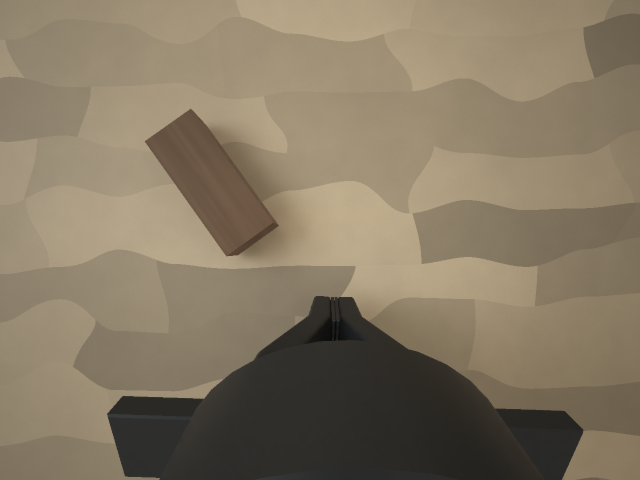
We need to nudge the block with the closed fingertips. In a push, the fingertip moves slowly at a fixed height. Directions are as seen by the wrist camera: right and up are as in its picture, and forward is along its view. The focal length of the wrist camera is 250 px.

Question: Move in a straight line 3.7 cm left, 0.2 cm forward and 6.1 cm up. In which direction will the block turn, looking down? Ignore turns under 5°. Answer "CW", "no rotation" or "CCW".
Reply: CCW
